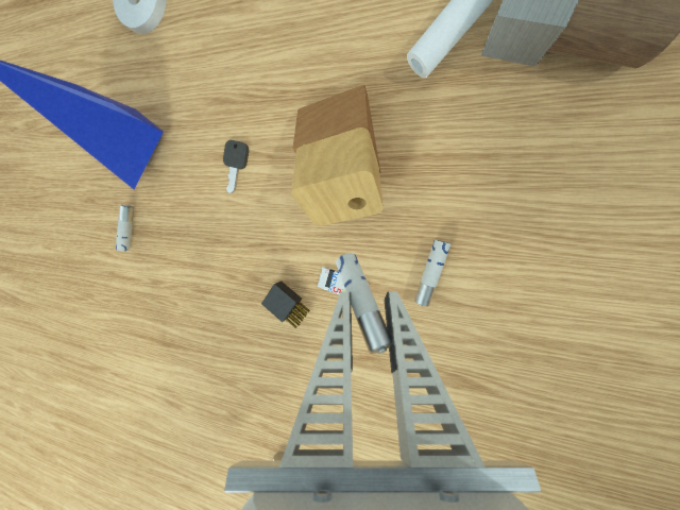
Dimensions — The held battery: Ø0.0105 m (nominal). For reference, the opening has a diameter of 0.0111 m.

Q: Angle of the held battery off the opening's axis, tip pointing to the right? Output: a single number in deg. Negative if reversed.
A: -18.4

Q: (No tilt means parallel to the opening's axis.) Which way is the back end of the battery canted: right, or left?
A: It's canted right.

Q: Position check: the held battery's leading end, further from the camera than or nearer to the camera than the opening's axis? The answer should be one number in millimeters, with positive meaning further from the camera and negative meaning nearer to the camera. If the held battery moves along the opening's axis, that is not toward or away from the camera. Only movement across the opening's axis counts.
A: -10

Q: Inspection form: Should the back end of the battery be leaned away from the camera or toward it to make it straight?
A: The back end should be leaned 3.7° away from the camera.

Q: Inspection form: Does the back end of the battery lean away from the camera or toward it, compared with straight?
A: The back end leans 3.7° toward the camera.

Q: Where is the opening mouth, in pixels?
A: [357, 203]

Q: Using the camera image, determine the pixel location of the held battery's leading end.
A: [345, 259]

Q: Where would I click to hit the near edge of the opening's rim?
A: [357, 197]

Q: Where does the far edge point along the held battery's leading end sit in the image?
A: [346, 264]

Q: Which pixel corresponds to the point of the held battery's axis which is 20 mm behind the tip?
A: [360, 295]

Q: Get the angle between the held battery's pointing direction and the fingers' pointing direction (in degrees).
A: 18.1

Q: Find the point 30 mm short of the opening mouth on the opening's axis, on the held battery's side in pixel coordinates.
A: [358, 247]

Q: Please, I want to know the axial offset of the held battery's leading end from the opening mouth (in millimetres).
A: 42

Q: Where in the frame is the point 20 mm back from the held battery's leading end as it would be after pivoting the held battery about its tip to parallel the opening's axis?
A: [346, 298]

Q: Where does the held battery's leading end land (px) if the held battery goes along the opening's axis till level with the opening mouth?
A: [345, 193]

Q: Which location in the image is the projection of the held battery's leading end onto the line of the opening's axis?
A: [359, 267]
